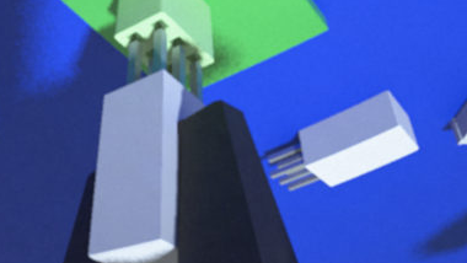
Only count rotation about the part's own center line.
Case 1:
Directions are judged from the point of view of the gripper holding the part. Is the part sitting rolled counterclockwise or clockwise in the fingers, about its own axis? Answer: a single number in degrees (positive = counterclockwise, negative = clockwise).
-11
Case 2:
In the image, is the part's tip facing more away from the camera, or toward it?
Away
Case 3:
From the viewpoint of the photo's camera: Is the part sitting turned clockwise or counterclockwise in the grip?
Clockwise
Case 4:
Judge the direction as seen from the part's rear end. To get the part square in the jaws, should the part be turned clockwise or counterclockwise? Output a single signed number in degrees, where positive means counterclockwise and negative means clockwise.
11
